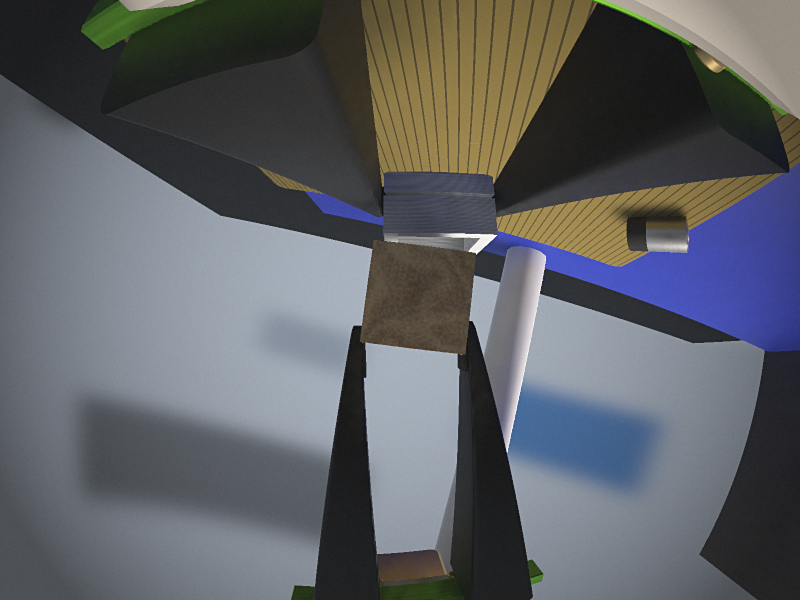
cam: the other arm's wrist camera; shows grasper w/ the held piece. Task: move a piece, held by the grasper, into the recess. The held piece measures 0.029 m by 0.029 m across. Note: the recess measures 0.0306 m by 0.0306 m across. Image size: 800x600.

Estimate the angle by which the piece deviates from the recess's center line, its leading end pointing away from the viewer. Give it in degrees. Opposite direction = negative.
1
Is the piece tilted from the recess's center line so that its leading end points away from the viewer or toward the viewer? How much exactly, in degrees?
Away, 1°
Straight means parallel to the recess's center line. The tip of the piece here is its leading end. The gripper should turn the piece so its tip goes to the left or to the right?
So the tip goes to the left.
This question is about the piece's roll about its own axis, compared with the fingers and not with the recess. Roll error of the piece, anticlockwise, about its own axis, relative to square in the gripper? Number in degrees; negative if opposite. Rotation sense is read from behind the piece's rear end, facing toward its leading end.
7
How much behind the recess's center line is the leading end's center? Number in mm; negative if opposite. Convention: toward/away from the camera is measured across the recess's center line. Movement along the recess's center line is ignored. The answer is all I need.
-26.5
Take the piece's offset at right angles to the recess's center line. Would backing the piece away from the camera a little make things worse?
No
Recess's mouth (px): (435, 246)
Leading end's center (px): (422, 256)
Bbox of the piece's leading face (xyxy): [373, 239, 475, 270]
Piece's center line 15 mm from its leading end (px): (416, 302)
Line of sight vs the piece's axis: 77°
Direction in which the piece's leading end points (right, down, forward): [0.12, -0.99, 0.08]
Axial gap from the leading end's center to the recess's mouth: 9.8 mm
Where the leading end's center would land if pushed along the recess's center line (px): (421, 228)
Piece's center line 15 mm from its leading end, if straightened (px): (422, 303)
